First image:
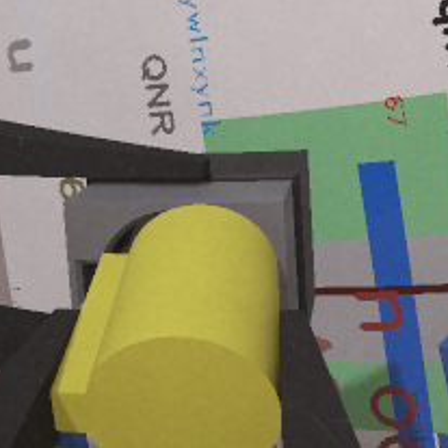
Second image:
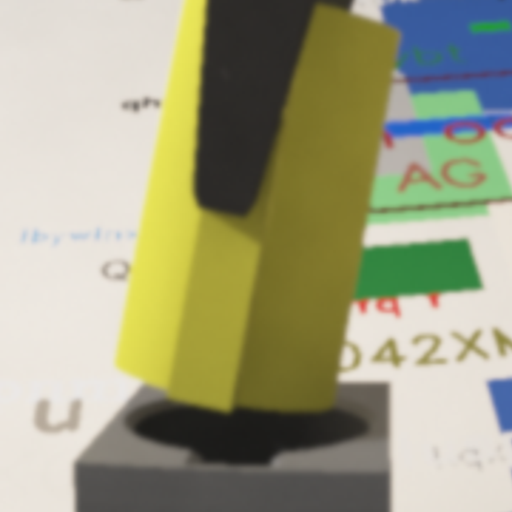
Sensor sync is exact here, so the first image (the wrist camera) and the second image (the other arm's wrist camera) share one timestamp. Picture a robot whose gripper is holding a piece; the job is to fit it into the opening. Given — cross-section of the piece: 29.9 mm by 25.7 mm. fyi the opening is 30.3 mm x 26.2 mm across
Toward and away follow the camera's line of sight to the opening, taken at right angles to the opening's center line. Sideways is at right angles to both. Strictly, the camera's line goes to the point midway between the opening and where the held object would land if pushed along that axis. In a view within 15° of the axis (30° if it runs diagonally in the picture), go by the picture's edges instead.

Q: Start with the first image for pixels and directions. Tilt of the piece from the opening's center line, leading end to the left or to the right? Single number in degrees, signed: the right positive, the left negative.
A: -10

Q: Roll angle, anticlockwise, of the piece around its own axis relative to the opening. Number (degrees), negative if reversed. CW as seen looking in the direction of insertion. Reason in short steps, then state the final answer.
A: Across its leading end, its midline runs from [115, 270] to [290, 269]
Matched to the opening, that would run from [116, 273] to [290, 267]
So it's rolled about 2° clockwise
Final answer: -2

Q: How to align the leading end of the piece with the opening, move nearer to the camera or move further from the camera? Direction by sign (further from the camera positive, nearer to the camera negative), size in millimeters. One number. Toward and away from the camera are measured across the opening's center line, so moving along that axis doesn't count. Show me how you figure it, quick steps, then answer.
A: The first image: leading end at [202, 271], opening at [176, 286]
The second image: leading end at [223, 383], opening at [251, 419]
Let g be the gap along the axis, d the offset away from the first image's camera, and s the offset to the right in the first image
s ≈ 2.4 mm
In the first image it looks -4.7 mm out along the axis: 0.36 g + 0.93 d - 0.02 s = -4.7
In the second image it looks 4.2 mm out along the axis: 0.97 g - 0.17 d + 0.2 s = 4.2
Solving: g = 2.8 mm, d = -6.1 mm
Final answer: 6.1

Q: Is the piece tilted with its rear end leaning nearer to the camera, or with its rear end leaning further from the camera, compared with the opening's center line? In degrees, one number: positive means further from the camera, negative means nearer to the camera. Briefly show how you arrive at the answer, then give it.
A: Leading end at [202, 271]
30 mm back along its center line: [189, 362]
If it were straight, that would be at [166, 329]
The difference has a component of 18.6 px further from the camera
At about 6.18 px/mm, that's 18.6 / 6.18 = 3.0 mm
Its rear end leans asin(3.0 / 30) = 6° that way, so its leading end points nearer to the camera
Final answer: 6
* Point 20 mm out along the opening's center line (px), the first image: [150, 322]
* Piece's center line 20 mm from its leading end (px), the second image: [254, 216]
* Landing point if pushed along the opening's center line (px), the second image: [224, 406]
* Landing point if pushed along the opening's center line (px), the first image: [205, 266]
